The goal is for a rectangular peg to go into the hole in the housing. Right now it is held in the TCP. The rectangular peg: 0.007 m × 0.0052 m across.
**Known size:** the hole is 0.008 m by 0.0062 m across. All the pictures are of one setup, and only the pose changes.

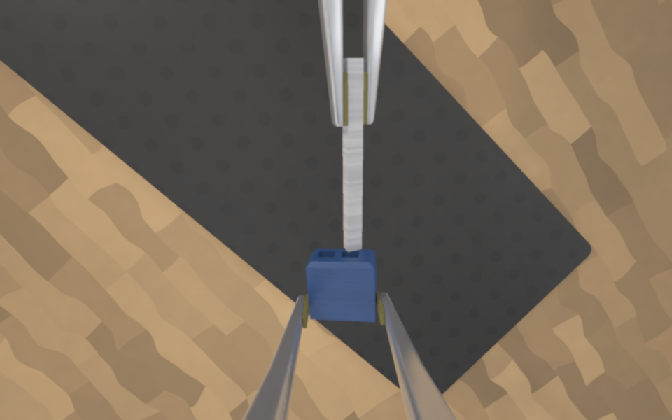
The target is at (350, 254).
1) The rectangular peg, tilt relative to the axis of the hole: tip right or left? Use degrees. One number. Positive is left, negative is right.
2

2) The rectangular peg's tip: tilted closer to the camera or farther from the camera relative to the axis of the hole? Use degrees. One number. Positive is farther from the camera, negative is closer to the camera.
1

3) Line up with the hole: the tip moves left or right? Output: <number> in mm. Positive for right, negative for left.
-1.2

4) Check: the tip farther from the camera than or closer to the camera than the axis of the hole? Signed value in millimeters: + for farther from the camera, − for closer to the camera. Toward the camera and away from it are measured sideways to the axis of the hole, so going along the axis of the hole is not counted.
5.6

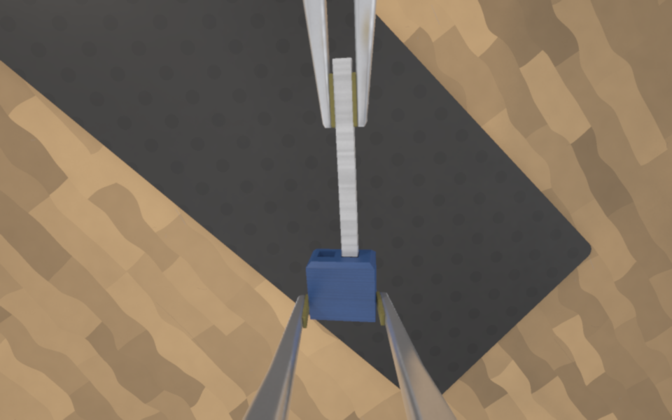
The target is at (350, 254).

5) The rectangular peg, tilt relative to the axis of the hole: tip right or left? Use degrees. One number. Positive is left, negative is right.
0

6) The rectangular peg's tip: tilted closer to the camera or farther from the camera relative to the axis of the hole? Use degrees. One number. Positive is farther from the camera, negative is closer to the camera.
0

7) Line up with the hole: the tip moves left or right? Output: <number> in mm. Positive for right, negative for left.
0.0

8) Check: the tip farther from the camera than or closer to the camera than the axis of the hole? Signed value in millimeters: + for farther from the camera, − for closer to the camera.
0.0

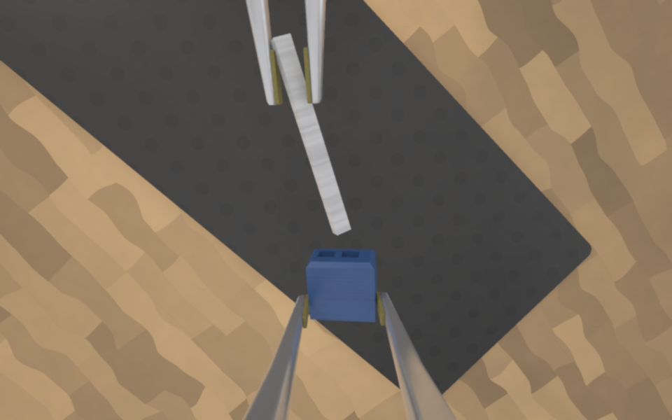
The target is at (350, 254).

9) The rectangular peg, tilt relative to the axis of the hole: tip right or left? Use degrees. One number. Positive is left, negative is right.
-14

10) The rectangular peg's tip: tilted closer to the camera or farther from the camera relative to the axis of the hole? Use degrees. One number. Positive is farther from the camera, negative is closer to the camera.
-2

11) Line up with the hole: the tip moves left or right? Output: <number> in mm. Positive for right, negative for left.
3.3

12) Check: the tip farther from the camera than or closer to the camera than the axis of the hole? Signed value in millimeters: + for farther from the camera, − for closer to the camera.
0.1
